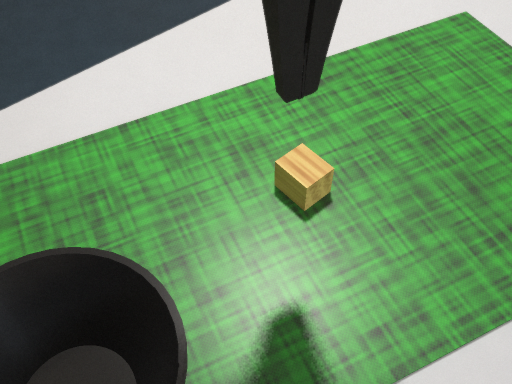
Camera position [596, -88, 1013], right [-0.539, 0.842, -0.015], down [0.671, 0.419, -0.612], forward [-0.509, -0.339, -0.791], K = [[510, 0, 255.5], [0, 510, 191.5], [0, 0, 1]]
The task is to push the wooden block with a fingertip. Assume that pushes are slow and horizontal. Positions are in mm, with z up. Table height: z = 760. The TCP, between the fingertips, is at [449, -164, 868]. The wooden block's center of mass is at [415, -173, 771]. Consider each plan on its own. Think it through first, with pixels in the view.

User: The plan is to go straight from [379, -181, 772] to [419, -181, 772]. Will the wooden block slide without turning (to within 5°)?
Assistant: Center of mass: [303, 176]
Path: [319, 135] to [288, 175]
Looking along the push, its line passes 8 mm right of the center of mass.
Pushing on the right turns it counterclockwise.
Answer: No

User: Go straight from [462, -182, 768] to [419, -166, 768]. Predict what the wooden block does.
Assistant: Center of mass: [303, 176]
Path: [249, 226] to [309, 189]
Looking along the push, its line passes 8 mm right of the center of mass.
Pushing on the right turns it counterclockwise.
Answer: It slides, and turns counterclockwise by about 45° (seen from above).

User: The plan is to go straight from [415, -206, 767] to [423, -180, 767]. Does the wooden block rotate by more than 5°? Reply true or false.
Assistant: Center of mass: [303, 176]
Path: [257, 160] to [286, 185]
Looking along the push, its line passes 10 mm right of the center of mass.
Pushing on the right turns it counterclockwise.
Answer: true

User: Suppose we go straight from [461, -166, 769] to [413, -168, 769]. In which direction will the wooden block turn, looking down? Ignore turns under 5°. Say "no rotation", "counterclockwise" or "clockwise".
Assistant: Center of mass: [303, 176]
Path: [275, 236] to [311, 179]
Looking along the push, its line passes 5 mm right of the center of mass.
Pushing on the right turns it counterclockwise.
Answer: counterclockwise

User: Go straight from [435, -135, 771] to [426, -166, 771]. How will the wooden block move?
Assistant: Center of mass: [303, 176]
Path: [344, 226] to [305, 193]
Looking along the push, its line passes 8 mm left of the center of mass.
Pushing on the left turns it clockwise.
Answer: It slides, and turns clockwise by about 15° (seen from above).

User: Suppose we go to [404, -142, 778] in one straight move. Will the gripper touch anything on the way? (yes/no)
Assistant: Path of the gripper's tip: [296, 94] to [358, 179]
Height above the table: 108 mm to 18 mm
Nothing is in the way.
Answer: no

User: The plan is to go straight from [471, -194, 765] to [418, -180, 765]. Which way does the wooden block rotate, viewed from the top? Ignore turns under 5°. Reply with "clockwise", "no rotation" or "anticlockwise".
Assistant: Center of mass: [303, 176]
Path: [224, 231] to [290, 180]
Looking along the push, its line passes 7 mm left of the center of mass.
Pushing on the left turns it clockwise.
Answer: clockwise

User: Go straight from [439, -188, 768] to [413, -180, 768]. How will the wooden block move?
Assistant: Center of mass: [303, 176]
Path: [262, 196] to [294, 173]
Looking along the push, its line passes 7 mm left of the center of mass.
Pushing on the left turns it clockwise.
Answer: It slides, and turns clockwise by about 40° (seen from above).
